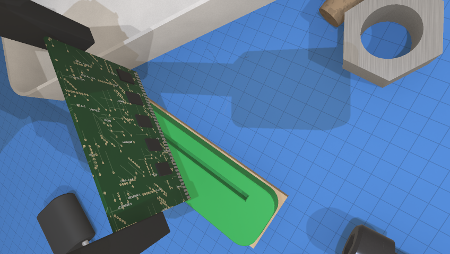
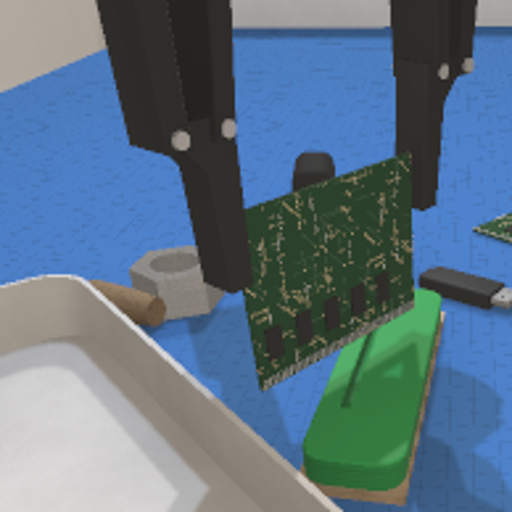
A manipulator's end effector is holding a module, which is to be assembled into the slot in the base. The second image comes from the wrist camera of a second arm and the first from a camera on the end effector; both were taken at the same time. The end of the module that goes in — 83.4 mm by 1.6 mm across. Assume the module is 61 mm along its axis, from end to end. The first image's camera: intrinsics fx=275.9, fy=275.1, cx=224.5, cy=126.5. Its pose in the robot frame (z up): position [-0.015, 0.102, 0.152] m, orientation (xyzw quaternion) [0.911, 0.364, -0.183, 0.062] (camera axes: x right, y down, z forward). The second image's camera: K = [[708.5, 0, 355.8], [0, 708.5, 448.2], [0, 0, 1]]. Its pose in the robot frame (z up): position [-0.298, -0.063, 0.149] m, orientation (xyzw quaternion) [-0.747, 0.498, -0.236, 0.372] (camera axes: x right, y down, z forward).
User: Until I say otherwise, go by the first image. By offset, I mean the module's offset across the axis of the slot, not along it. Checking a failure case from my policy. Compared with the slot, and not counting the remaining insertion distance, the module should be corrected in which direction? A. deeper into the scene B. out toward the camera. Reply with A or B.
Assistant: B
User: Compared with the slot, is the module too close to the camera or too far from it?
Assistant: Too far
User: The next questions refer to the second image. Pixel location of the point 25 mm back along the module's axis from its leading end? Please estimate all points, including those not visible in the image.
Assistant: (338, 282)
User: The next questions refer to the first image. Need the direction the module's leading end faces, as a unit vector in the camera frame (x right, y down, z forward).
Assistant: [0.31, 0.05, 0.95]
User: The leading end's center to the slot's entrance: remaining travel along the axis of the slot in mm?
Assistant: 11 mm
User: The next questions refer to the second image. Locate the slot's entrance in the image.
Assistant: (366, 348)
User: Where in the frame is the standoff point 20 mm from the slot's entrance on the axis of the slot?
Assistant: (365, 303)
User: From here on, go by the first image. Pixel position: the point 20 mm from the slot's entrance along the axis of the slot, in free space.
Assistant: (170, 158)
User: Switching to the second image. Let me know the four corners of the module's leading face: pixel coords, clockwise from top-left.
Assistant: (264, 388), (408, 308), (411, 309), (267, 390)
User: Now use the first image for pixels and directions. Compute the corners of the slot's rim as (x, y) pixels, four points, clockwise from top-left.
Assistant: (142, 117), (248, 195), (244, 201), (139, 121)
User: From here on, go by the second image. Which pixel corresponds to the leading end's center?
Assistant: (344, 345)
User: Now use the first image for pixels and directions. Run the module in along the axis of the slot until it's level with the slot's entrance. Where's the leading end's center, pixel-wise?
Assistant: (171, 132)
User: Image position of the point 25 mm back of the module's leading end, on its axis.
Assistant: (135, 131)
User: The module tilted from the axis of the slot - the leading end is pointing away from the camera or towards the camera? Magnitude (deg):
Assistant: 4° away
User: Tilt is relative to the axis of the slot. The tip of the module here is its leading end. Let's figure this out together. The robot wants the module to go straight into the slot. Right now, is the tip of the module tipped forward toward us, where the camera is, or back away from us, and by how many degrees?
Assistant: Back away from us, 4 degrees.
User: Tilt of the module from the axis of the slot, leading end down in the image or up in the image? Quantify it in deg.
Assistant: 2° down
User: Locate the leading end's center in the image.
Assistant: (161, 132)
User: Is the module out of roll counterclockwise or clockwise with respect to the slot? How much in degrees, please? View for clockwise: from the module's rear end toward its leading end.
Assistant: 31° clockwise
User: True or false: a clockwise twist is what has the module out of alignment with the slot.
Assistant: True
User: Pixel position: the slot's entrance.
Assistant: (189, 155)
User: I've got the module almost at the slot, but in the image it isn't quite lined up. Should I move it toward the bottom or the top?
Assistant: bottom
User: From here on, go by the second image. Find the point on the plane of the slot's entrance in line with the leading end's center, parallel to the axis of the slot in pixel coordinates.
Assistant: (344, 370)
